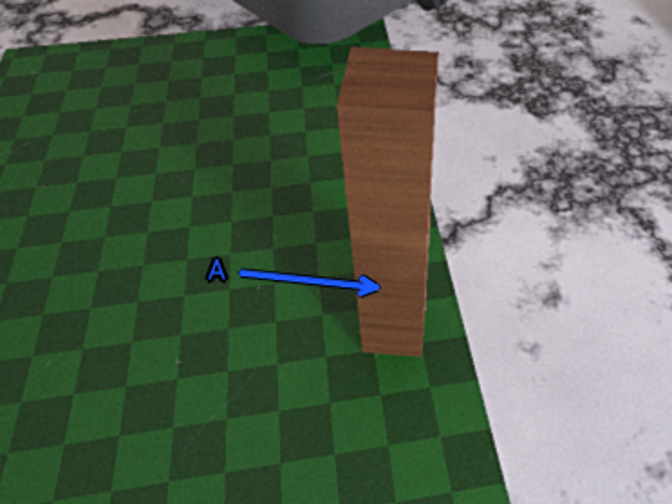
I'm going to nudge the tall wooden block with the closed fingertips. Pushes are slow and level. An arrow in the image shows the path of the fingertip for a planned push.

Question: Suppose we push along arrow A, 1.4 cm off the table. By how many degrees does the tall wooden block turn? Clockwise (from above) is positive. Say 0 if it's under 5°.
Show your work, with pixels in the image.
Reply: The push goes from (242, 273) to (375, 287).
In the image, it goes mostly right.
The center of mass is at (393, 231). Projected to the push's height, it's at (394, 306).
The push's line passes above the center of mass.
Pushing right, above the center of mass, turns it clockwise.
Answer: 19
